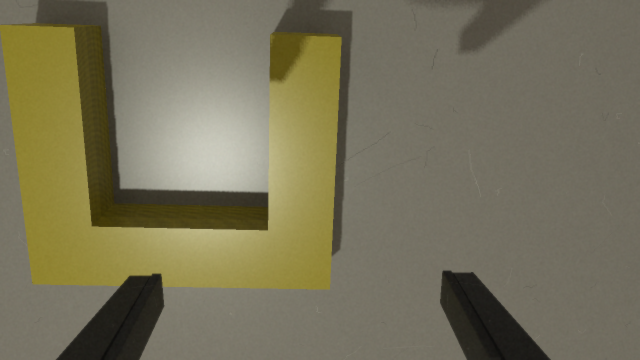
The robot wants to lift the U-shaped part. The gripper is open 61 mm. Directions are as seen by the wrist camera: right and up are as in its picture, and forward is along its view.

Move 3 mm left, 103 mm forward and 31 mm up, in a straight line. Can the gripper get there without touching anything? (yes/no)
yes

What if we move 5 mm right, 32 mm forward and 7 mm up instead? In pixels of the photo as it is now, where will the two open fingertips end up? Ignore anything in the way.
[214, 239] and [433, 237]

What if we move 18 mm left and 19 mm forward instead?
[113, 274] and [353, 271]

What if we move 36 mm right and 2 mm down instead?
[328, 298] and [602, 294]
